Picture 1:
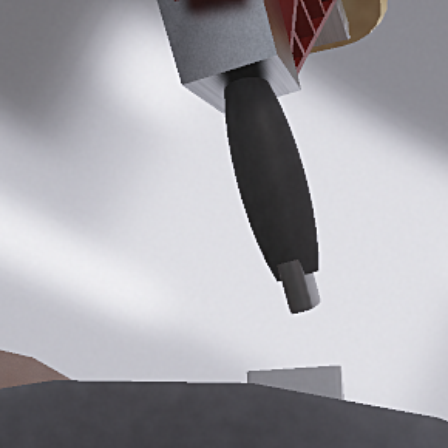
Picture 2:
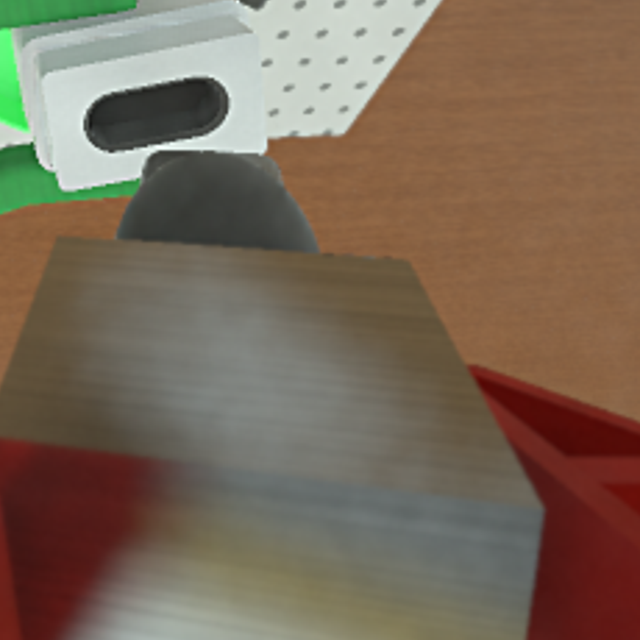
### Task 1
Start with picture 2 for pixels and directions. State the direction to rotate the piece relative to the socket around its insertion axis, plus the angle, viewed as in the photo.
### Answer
counterclockwise, 8°

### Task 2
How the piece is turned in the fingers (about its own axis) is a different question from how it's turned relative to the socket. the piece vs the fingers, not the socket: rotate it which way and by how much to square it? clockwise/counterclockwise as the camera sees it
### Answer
clockwise, 2°

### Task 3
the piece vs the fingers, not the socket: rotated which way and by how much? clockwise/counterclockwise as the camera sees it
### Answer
counterclockwise, 2°

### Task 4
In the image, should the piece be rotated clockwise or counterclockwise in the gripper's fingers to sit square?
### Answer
clockwise

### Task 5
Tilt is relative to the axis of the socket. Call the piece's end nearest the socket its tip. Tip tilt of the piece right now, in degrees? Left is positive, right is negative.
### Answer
-17°

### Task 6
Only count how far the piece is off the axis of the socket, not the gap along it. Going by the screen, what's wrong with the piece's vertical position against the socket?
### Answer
It's low

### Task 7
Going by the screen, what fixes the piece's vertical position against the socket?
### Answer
Bring it higher

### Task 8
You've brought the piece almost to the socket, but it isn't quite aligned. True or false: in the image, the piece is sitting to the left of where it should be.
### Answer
False

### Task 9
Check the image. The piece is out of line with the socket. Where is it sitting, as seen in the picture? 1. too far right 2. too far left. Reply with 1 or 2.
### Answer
1

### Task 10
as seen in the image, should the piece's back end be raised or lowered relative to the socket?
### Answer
it should be lowered.

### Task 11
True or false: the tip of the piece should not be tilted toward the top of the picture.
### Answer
False

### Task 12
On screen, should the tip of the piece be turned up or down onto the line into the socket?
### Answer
up
